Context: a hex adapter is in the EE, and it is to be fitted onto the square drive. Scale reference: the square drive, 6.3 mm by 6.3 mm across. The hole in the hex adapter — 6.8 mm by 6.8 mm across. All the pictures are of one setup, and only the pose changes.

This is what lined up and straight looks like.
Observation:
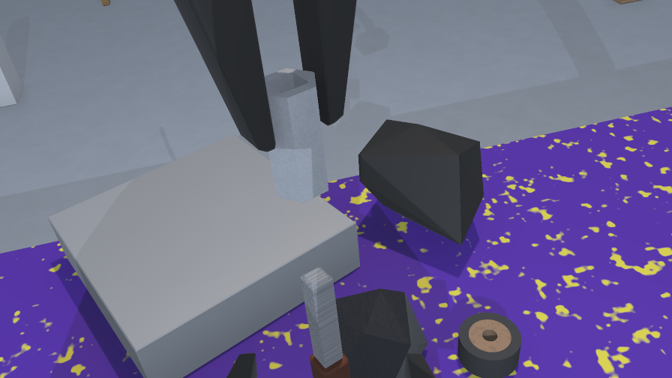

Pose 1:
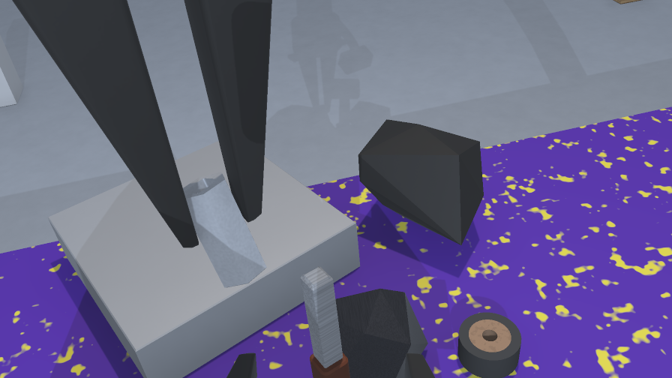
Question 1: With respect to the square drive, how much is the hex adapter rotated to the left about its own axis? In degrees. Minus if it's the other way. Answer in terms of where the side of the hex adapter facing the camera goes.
-16
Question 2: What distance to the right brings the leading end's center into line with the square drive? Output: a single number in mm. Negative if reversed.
+17.8
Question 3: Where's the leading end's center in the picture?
(244, 272)
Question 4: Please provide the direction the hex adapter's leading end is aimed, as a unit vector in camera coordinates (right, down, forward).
[0.34, 0.85, 0.39]

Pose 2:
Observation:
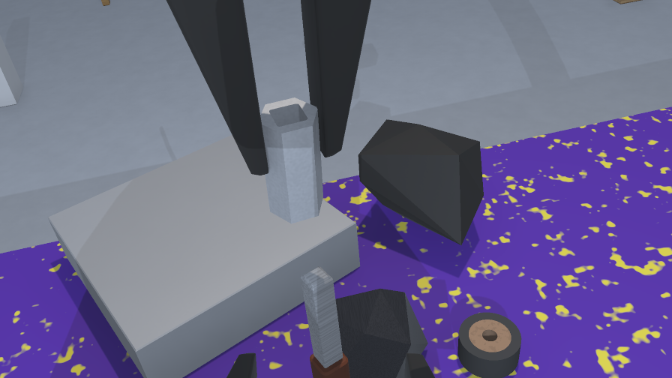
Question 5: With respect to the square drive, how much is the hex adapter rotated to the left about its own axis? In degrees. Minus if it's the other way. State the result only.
+14
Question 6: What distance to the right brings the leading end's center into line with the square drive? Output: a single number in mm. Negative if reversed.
+1.9
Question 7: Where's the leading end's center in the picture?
(297, 205)
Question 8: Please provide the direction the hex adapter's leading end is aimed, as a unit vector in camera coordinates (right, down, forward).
[0.04, 0.75, 0.67]

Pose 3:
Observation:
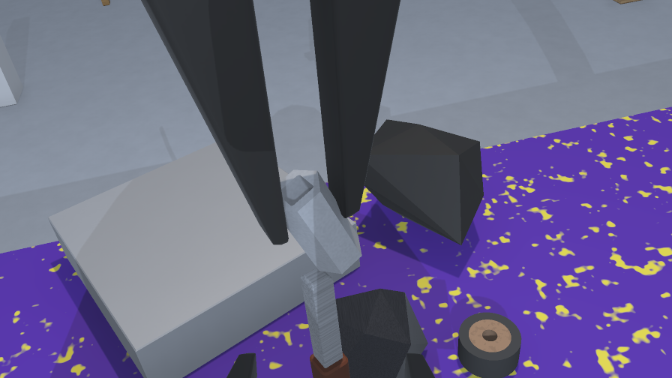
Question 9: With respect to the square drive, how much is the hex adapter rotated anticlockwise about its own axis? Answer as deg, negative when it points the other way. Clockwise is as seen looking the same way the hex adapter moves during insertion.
0
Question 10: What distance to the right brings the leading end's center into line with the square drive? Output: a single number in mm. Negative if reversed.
-6.6
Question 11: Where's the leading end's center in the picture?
(339, 253)
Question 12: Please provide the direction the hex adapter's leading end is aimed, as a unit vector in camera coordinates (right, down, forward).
[0.39, 0.62, 0.68]

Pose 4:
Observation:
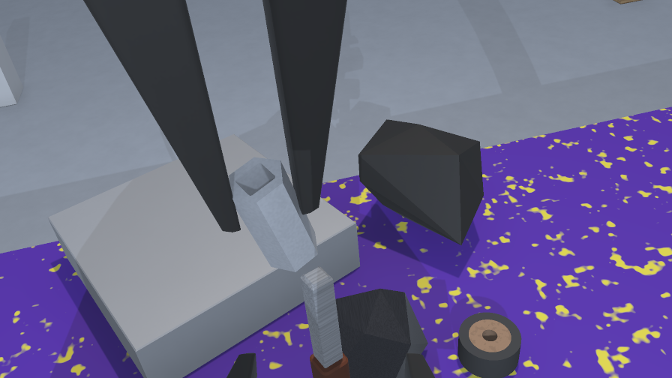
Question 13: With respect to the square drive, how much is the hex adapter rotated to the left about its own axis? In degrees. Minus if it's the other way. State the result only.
-1
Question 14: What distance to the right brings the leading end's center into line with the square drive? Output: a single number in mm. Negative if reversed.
+4.4
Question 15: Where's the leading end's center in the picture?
(293, 250)
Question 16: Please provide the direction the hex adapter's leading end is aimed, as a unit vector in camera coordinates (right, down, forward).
[0.26, 0.64, 0.72]

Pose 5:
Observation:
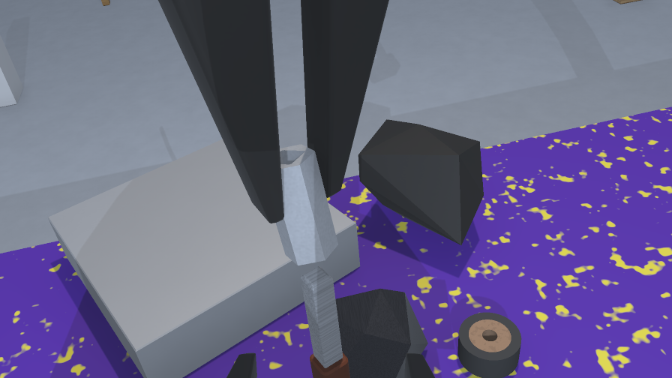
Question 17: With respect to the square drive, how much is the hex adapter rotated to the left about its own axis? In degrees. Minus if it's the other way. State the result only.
-28
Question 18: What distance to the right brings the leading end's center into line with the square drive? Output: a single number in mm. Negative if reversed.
+0.1
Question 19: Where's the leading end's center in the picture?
(312, 250)
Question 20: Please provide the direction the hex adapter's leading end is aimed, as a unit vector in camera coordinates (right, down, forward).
[0.21, 0.86, 0.46]

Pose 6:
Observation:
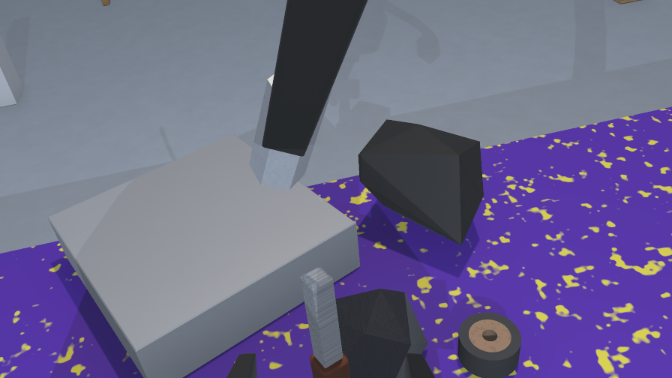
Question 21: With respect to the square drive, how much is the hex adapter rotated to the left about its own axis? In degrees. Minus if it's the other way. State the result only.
-26
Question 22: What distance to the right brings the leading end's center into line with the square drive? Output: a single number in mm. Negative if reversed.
+5.2
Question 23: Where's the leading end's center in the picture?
(276, 170)
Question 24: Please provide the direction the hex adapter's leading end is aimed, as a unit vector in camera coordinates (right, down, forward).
[-0.24, 0.64, 0.73]

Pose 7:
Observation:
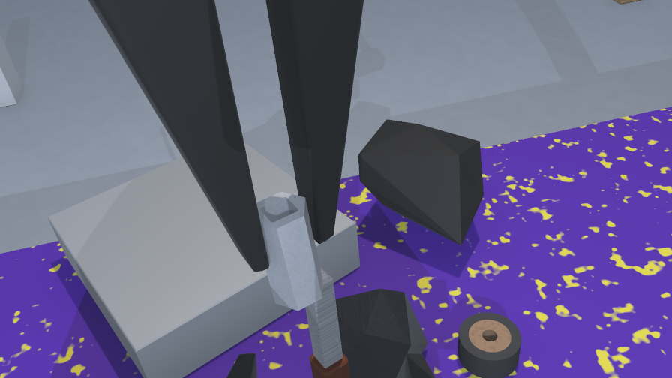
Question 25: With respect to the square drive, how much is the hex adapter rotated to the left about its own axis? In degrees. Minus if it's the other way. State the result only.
+5
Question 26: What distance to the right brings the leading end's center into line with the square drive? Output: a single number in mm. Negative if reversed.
+4.7
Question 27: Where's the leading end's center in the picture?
(299, 291)
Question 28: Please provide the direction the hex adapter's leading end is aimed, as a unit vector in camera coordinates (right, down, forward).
[0.15, 0.80, 0.58]
